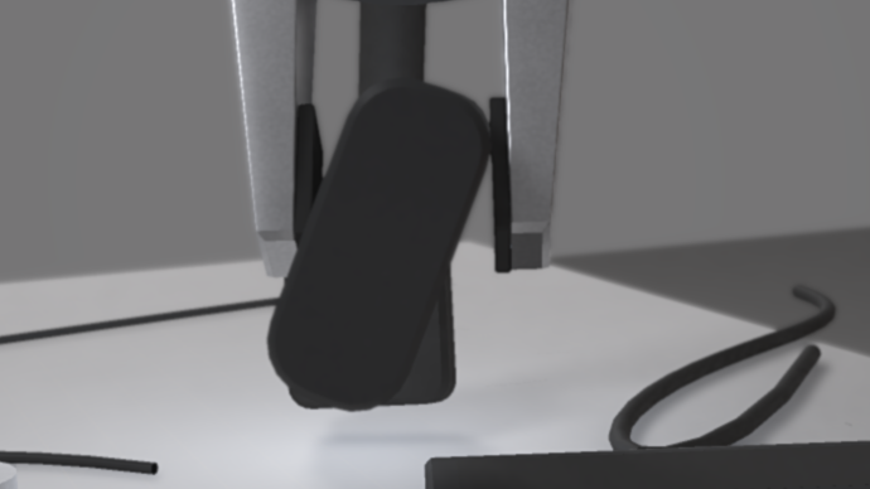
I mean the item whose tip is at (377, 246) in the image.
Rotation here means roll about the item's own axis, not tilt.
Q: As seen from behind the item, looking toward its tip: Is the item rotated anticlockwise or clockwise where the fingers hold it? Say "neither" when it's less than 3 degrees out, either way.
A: Anticlockwise
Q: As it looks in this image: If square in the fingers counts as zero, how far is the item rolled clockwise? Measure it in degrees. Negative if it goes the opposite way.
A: 23
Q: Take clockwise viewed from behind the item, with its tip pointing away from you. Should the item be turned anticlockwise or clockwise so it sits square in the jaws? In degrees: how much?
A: 23 degrees clockwise
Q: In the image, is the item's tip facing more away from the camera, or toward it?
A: Toward
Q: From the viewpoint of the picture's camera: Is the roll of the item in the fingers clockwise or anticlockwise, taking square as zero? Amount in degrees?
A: 23 degrees clockwise
